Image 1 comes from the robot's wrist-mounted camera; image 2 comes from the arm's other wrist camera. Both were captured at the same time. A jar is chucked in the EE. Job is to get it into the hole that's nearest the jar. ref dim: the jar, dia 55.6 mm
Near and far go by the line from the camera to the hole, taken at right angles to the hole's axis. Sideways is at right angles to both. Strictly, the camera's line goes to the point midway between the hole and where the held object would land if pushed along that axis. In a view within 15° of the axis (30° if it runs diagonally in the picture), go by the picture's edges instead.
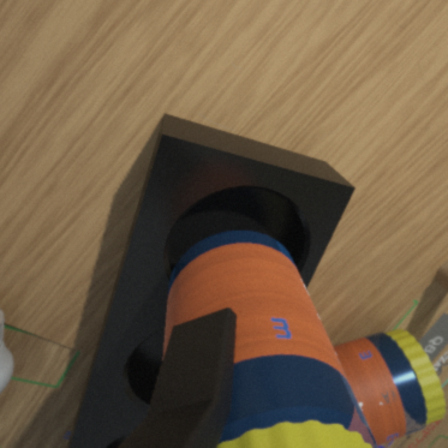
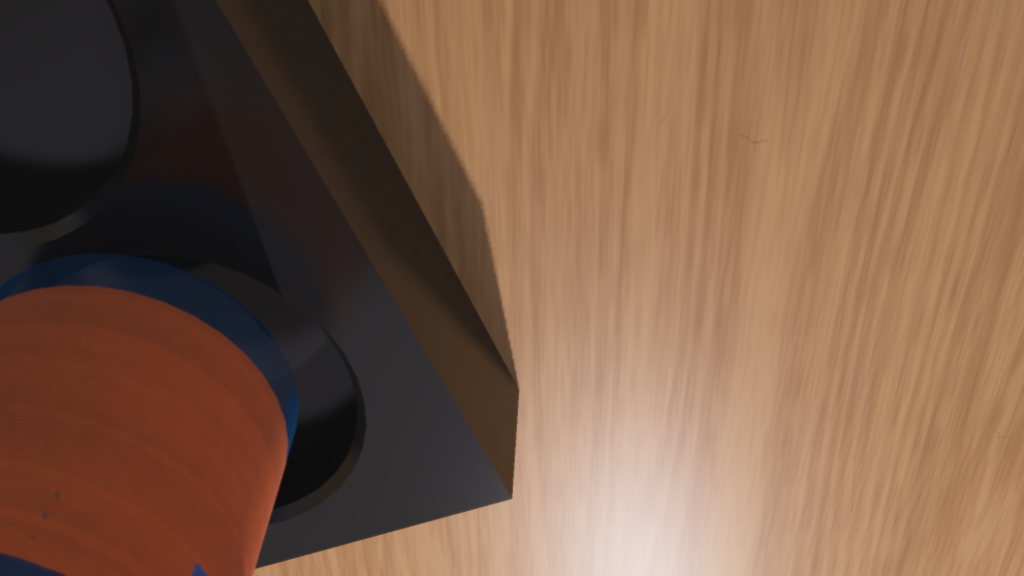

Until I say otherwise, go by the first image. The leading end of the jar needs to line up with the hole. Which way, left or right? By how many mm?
6 mm right

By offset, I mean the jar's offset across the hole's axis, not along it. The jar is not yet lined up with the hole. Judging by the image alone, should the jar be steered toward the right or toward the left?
Toward the right

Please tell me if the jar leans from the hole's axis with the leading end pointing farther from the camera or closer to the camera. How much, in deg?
2 degrees farther

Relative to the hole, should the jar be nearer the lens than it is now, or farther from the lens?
Nearer

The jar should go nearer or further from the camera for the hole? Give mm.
Nearer, 9 mm.
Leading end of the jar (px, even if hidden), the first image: [233, 282]
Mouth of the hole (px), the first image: [240, 253]
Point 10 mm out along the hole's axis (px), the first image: [244, 267]
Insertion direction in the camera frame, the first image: [-0.22, -0.36, 0.91]
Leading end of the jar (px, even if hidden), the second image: [141, 384]
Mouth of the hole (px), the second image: [187, 404]
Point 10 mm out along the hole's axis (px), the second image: [168, 441]
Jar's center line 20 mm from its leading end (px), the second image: [98, 463]
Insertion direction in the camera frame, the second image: [0.05, -0.55, 0.83]
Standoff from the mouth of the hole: 7 mm
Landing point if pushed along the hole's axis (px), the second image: [154, 360]
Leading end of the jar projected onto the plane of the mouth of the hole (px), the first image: [231, 272]
